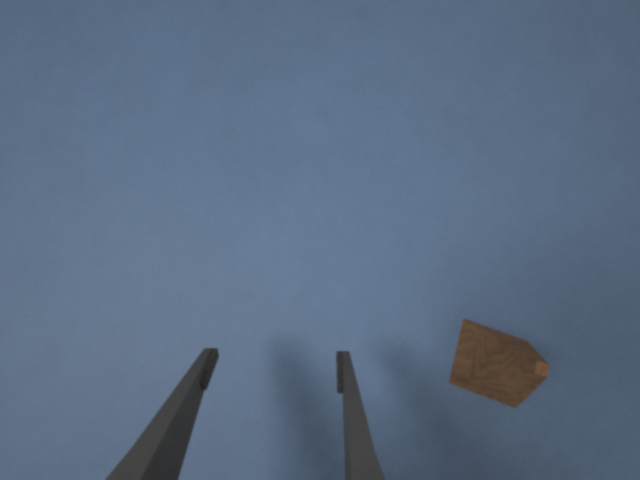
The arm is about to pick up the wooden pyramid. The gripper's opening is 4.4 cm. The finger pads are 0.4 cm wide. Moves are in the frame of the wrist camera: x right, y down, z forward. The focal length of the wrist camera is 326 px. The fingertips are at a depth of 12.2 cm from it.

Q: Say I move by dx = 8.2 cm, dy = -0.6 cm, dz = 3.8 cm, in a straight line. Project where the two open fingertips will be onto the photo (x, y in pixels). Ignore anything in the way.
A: [410, 314] and [500, 315]

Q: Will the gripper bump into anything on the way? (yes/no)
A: yes
